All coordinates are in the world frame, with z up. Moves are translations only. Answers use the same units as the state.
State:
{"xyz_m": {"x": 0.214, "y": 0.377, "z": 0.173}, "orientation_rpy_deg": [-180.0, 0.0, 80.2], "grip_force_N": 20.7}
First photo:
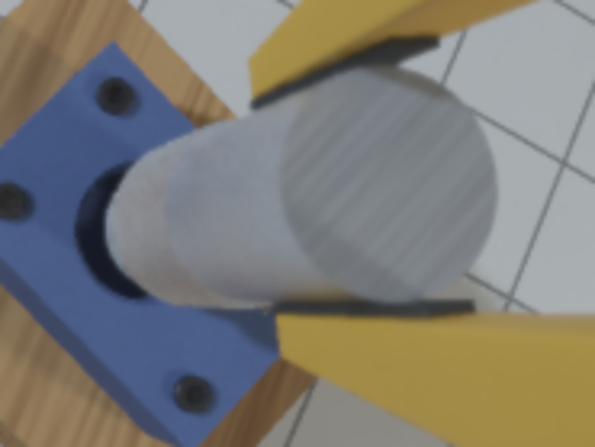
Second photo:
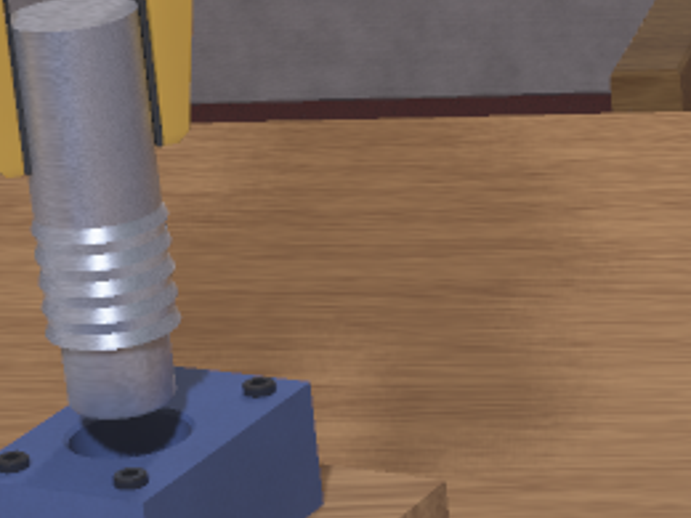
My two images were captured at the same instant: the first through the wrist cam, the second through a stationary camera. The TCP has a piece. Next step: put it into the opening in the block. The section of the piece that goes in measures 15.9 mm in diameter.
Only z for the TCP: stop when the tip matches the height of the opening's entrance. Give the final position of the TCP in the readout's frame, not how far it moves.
{"x": 0.214, "y": 0.377, "z": 0.168}
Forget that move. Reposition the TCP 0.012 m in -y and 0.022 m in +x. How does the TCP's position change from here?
{"x": 0.022, "y": -0.012, "z": 0.000}
